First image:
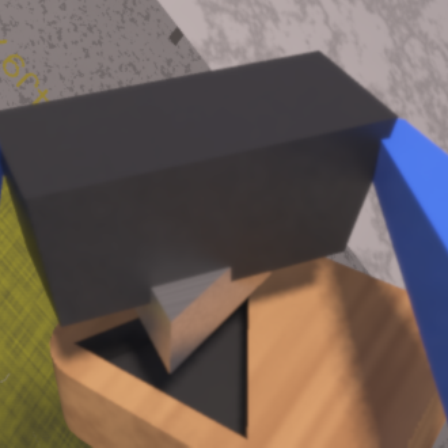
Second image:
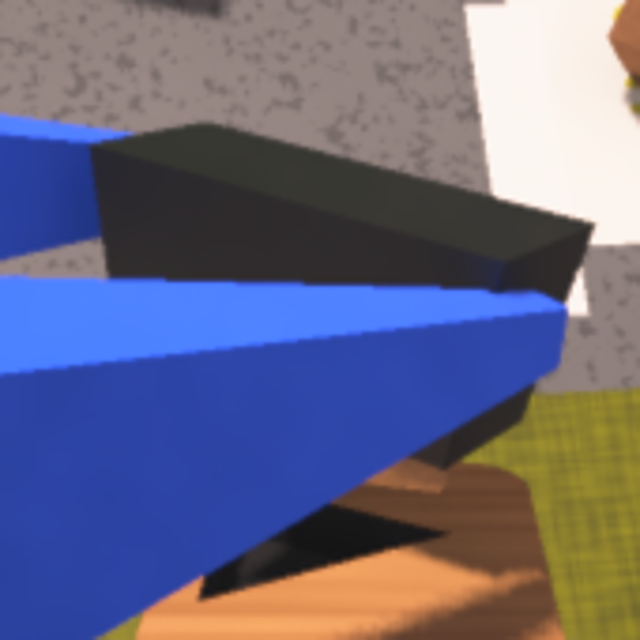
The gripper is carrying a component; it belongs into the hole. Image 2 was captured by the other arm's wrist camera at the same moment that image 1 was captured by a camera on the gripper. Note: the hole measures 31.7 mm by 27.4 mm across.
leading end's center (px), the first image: (183, 286)
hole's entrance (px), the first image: (188, 346)
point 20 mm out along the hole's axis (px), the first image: (181, 253)
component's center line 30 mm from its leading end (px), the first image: (191, 117)
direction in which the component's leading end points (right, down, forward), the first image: [0.00, 0.87, 0.50]
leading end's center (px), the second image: (309, 442)
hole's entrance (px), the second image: (293, 534)
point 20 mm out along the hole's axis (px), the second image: (289, 369)
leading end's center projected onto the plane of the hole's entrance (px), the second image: (310, 528)
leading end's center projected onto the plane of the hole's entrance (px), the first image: (187, 334)
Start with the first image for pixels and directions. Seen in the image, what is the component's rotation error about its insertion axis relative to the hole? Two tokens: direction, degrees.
clockwise 32
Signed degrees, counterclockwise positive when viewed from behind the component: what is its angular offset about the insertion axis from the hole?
-32
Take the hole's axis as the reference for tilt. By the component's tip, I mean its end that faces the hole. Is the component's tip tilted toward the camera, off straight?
Yes.
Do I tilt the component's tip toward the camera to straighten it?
No.
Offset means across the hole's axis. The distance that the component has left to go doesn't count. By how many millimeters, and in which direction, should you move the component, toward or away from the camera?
2 mm toward the camera
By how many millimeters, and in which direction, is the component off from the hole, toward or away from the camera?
2 mm away from the camera
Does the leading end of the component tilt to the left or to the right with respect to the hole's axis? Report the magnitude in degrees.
left, 5°
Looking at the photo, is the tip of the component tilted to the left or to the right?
To the left.
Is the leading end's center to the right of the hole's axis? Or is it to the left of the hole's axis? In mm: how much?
0 mm
